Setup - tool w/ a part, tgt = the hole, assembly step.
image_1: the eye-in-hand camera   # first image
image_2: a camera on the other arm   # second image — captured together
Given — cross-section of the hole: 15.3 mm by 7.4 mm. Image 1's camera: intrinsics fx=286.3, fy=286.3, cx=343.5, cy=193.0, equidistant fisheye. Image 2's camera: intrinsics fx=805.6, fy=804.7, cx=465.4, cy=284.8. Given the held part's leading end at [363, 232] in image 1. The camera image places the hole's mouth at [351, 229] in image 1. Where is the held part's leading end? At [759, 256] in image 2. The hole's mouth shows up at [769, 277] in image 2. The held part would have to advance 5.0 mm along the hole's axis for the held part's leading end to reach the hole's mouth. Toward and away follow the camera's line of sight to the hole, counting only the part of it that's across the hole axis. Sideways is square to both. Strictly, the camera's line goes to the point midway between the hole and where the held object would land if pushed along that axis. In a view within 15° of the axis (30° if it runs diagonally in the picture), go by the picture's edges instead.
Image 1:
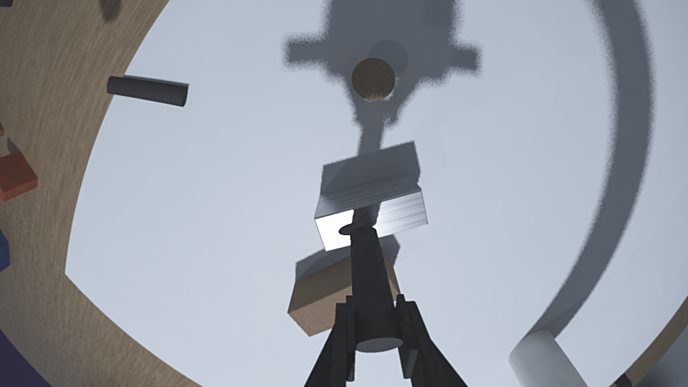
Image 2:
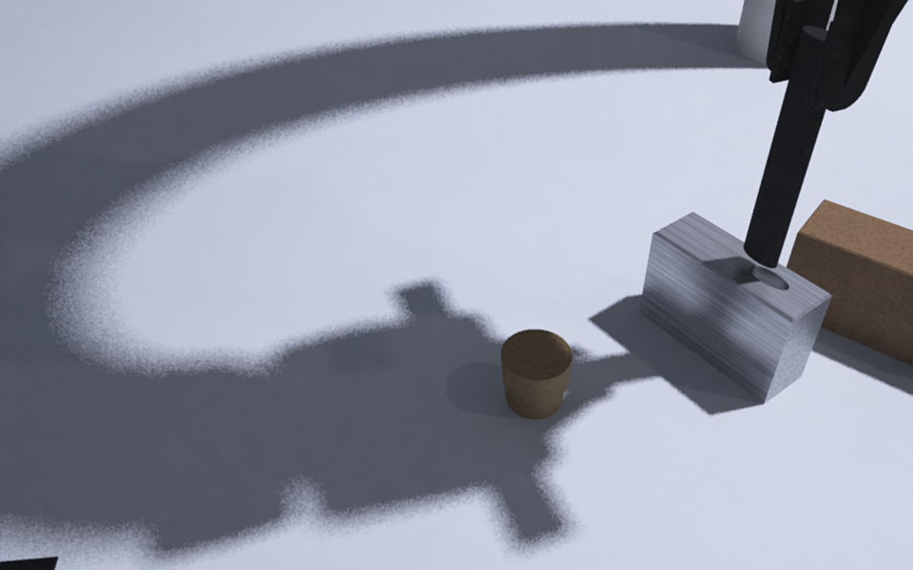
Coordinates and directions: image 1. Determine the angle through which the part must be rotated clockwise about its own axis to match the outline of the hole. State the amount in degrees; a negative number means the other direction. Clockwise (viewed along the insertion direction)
-8

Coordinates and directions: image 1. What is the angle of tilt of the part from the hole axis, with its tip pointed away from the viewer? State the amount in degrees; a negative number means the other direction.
0

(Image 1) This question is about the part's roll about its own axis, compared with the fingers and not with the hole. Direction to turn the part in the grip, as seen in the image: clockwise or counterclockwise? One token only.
clockwise

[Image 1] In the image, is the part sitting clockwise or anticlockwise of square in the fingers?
anticlockwise

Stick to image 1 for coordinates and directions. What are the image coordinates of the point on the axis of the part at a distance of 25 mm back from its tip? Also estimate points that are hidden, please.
[366, 255]

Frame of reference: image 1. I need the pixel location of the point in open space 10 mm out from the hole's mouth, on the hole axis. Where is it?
[351, 237]

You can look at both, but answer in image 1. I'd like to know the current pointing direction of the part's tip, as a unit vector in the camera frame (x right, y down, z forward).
[0.00, -0.31, 0.95]

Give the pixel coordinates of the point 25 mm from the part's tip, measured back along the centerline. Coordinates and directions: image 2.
[777, 196]

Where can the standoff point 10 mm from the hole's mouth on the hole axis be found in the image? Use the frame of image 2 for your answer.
[776, 255]

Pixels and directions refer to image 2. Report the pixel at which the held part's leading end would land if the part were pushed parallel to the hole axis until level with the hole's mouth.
[756, 267]

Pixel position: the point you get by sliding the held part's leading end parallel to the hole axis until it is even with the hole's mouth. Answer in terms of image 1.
[362, 228]

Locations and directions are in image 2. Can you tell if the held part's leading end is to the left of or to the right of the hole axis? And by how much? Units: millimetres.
Left, 5 mm

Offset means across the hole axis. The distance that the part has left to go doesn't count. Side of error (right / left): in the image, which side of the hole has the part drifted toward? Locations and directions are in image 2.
Left

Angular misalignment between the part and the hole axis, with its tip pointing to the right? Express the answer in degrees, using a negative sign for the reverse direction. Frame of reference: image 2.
0
